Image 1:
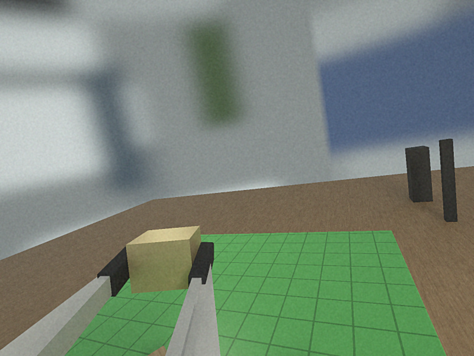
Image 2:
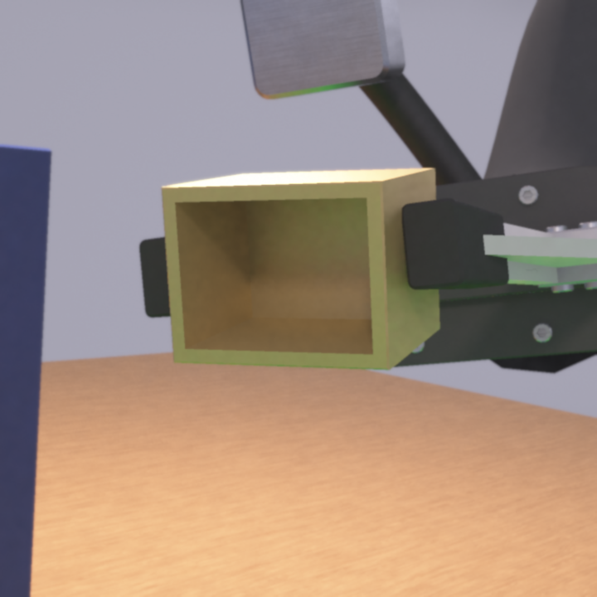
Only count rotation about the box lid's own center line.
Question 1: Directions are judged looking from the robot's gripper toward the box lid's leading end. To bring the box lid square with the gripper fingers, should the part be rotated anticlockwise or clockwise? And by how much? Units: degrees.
6° clockwise
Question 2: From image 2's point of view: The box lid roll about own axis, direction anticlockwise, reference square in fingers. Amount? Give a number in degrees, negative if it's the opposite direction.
-6
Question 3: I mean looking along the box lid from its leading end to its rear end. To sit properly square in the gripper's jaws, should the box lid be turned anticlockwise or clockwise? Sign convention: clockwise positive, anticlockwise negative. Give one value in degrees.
-6
